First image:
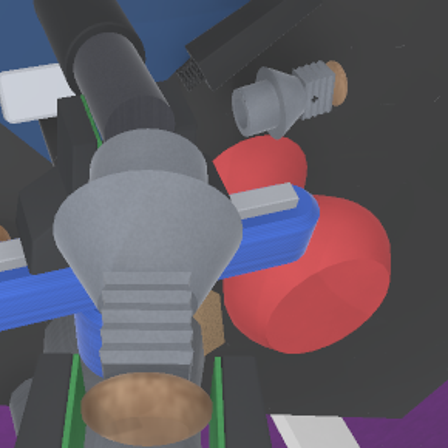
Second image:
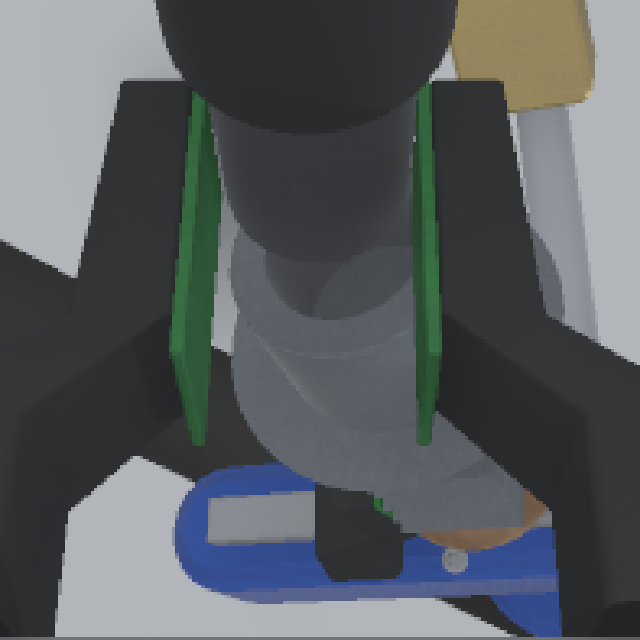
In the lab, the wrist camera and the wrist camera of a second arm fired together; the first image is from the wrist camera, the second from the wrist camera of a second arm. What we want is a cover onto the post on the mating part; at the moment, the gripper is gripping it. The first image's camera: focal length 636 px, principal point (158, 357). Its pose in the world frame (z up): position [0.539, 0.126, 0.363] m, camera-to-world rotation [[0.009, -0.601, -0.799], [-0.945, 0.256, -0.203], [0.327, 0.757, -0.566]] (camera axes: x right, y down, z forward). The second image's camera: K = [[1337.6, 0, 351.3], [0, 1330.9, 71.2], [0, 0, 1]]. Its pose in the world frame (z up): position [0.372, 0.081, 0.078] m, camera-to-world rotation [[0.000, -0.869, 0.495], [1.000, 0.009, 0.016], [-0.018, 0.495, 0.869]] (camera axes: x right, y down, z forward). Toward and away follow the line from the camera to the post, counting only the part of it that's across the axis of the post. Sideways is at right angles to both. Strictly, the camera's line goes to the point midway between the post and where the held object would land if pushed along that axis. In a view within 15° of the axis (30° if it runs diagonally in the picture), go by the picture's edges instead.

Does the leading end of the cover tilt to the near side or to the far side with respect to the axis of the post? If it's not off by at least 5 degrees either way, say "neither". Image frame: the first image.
neither
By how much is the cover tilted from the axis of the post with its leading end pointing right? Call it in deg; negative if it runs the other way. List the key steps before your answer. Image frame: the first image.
Leading end at (148, 173)
50 mm back along its center line: (147, 340)
If it were straight, that would be at (218, 310)
The difference has a component of 78.0 px left
At about 4.51 px/mm, that's 78.0 / 4.51 = 17.3 mm
Its tail end leans asin(17.3 / 50) = 20° that way, so its leading end points right
=> +20
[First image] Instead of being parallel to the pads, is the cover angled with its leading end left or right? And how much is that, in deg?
left, 1 degree
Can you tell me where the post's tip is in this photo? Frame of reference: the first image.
(139, 130)
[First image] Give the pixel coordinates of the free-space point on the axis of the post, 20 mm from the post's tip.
(162, 173)
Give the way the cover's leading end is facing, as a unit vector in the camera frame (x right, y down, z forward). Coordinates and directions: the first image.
[0.00, -0.89, 0.45]
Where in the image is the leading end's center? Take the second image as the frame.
(344, 244)
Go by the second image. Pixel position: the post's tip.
(317, 177)
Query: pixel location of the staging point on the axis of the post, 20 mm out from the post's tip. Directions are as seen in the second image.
(320, 245)
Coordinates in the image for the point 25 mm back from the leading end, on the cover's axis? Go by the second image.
(400, 338)
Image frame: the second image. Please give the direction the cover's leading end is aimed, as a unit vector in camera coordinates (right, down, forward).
[-0.30, -0.61, -0.73]
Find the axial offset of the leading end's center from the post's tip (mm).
17.5 mm
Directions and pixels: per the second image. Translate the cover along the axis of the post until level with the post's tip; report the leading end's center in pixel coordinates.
(344, 184)
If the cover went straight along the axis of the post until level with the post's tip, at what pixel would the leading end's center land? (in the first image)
(129, 135)
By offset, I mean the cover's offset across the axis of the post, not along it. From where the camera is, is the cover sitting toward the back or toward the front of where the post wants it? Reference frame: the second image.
front
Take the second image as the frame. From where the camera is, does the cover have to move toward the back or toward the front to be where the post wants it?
back
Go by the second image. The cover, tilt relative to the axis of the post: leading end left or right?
left
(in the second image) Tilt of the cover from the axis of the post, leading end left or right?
left
